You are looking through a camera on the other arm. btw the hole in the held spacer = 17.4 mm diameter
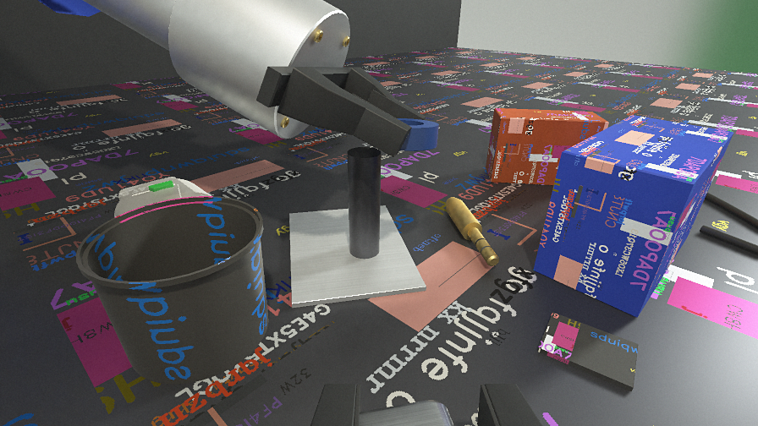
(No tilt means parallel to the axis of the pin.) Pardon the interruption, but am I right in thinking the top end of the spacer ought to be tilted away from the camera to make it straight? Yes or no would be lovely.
No
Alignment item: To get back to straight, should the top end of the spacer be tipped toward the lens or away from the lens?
The top end should be tipped 7° toward the lens.
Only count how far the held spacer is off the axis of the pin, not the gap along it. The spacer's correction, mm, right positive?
-18.1 mm
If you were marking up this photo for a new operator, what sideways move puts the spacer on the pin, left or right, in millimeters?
Left, 18.1 mm
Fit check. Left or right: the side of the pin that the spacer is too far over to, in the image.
Right
